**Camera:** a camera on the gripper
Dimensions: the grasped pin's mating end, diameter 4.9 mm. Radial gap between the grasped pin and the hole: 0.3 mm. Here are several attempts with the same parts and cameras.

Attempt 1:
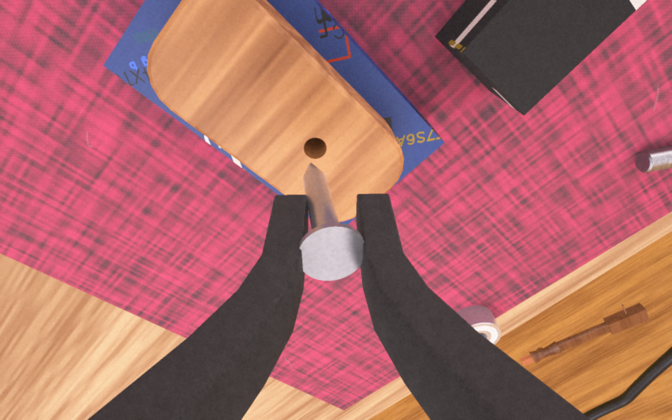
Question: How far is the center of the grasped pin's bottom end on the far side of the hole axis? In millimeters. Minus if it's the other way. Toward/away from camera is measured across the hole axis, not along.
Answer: +1
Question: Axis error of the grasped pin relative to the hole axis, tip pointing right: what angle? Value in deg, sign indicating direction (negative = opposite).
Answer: -5
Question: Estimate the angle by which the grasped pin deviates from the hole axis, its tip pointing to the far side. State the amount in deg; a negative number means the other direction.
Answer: +1
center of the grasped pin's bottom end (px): (310, 164)
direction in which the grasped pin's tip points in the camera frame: [-0.16, -0.54, 0.83]

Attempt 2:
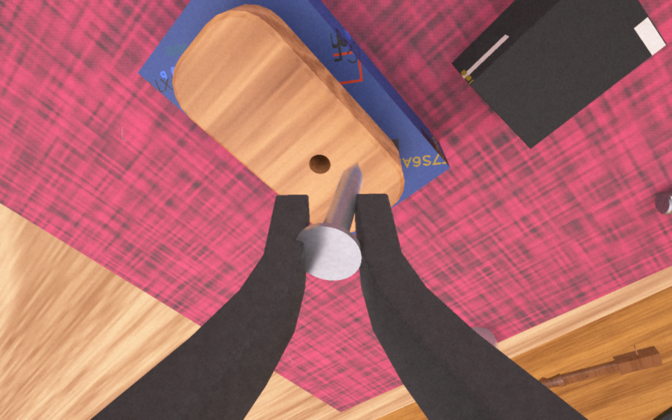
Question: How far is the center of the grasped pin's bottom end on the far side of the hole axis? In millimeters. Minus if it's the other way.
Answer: -6
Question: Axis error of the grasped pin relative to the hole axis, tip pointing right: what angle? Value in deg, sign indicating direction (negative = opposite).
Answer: +8
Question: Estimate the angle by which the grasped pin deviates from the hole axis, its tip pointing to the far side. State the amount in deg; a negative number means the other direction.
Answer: 0
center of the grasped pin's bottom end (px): (357, 163)
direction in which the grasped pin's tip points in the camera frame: [0.19, -0.54, 0.82]

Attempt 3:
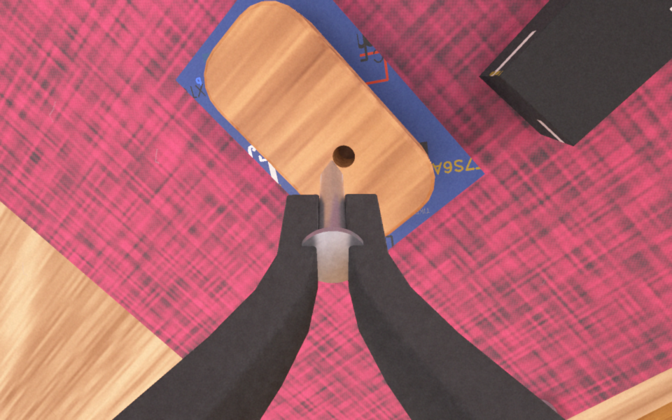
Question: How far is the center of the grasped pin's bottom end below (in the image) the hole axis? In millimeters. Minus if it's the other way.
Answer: 0
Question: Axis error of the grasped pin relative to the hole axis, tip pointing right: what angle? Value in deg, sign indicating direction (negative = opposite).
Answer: -9
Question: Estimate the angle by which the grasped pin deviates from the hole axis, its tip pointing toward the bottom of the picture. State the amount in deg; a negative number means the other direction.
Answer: -16
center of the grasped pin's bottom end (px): (331, 161)
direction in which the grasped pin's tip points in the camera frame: [-0.02, -0.57, 0.82]

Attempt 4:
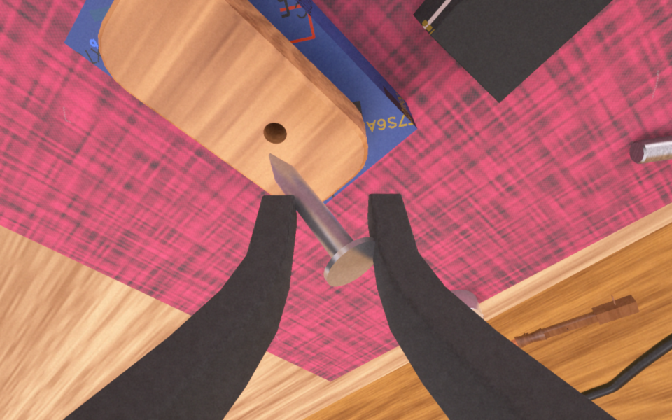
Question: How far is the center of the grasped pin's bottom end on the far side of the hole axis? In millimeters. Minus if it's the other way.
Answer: 0
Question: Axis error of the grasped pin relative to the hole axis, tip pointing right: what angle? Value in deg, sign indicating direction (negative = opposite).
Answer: -33
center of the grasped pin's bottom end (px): (270, 154)
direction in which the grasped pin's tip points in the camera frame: [-0.53, -0.64, 0.55]

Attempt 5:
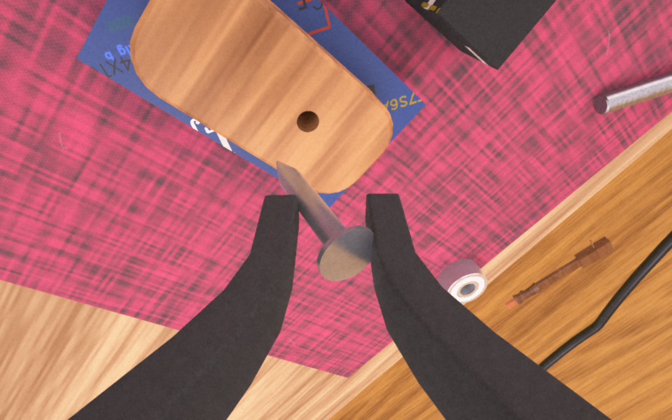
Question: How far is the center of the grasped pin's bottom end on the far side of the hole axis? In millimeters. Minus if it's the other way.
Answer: +2
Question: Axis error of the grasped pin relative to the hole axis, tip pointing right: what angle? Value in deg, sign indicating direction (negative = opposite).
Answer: -14
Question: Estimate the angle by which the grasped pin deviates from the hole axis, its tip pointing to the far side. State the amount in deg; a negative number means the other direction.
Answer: -5
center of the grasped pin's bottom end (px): (277, 161)
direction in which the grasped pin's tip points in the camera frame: [-0.47, -0.56, 0.69]

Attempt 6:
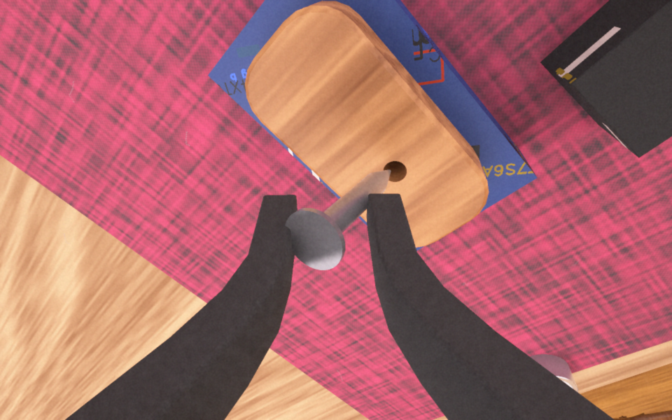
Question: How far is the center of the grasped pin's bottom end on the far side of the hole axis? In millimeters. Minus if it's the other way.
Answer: -2
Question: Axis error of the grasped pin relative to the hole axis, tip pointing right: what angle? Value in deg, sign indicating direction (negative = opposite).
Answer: +20
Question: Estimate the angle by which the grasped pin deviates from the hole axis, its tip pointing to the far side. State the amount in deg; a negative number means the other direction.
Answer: +4
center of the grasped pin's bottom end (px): (389, 171)
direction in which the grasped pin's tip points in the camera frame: [0.48, -0.42, 0.77]

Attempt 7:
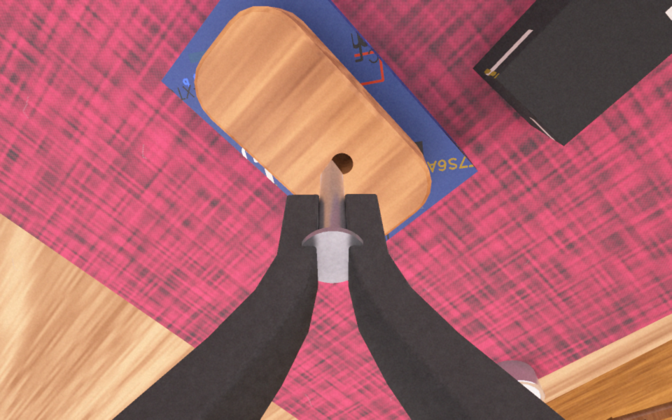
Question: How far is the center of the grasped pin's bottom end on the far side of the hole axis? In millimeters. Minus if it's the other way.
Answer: -2
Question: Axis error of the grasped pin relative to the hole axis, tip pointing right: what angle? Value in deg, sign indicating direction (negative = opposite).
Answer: -7
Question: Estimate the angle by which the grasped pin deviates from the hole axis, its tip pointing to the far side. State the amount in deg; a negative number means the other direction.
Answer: -7
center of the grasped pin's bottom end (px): (331, 161)
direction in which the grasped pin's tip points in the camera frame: [-0.02, -0.57, 0.82]

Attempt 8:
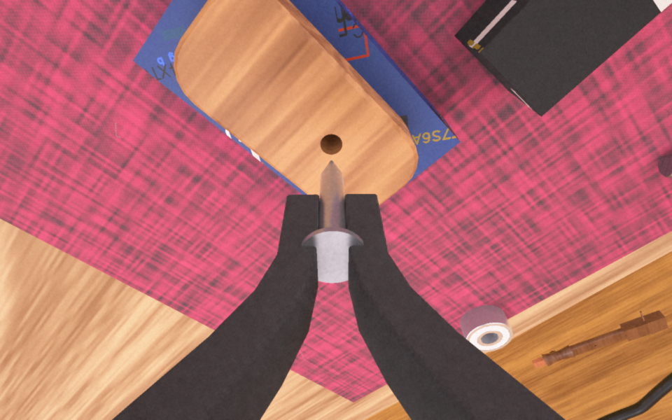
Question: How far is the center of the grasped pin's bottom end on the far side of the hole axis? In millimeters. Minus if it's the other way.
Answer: 0
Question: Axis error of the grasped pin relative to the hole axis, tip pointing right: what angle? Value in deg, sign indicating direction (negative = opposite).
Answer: 0
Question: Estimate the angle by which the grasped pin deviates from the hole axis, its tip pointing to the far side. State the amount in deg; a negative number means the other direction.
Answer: 0
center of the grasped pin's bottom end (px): (331, 161)
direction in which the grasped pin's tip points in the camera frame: [-0.02, -0.57, 0.82]
